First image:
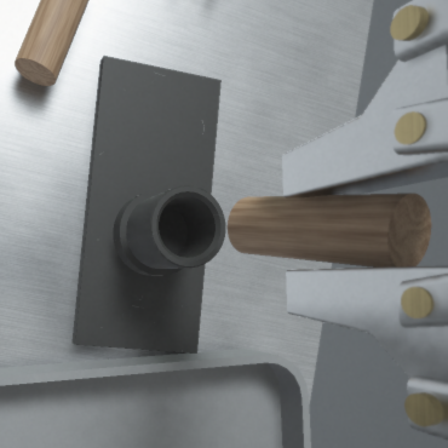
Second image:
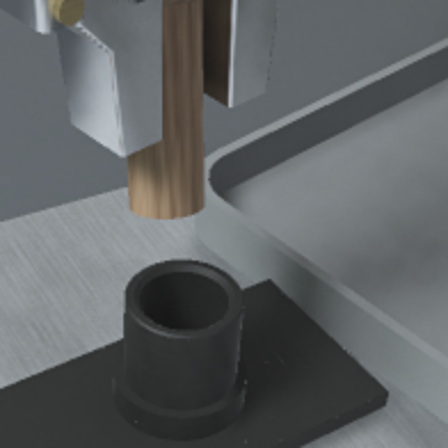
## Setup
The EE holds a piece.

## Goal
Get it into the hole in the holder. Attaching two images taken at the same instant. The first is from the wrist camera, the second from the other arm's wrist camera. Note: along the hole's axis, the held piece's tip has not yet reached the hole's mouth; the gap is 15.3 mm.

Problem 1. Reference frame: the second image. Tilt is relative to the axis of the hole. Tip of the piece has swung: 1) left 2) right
2
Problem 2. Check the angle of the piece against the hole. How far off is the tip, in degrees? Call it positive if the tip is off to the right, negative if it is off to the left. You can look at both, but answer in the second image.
+4°
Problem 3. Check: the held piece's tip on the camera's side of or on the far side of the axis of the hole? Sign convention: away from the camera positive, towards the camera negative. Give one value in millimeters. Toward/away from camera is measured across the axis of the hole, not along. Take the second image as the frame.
6.3
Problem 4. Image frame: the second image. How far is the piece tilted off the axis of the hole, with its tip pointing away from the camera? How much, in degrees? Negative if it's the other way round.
-16
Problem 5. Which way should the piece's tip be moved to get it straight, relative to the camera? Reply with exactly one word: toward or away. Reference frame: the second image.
away
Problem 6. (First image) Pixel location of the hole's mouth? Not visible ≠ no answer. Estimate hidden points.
(189, 226)
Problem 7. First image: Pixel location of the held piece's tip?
(248, 225)
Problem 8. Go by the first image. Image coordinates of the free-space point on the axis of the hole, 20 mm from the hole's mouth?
(230, 217)
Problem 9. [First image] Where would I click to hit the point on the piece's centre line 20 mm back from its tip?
(326, 228)
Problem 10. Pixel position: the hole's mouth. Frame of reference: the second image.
(184, 296)
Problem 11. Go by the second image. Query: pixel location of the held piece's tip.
(167, 205)
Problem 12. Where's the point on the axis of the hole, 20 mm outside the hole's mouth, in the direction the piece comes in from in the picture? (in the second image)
(190, 206)
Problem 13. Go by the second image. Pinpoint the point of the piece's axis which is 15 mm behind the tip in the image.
(164, 121)
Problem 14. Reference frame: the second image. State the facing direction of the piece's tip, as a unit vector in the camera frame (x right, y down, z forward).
[0.02, 0.86, 0.51]
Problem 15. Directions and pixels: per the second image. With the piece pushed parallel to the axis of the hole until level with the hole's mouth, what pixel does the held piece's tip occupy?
(164, 272)
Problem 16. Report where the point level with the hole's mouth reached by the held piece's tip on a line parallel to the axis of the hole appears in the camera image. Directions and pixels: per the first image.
(214, 231)
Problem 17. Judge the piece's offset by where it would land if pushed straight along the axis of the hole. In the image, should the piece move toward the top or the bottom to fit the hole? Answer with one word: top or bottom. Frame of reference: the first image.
top
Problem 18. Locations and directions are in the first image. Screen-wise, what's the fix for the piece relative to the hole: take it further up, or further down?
Take it further up on the screen.
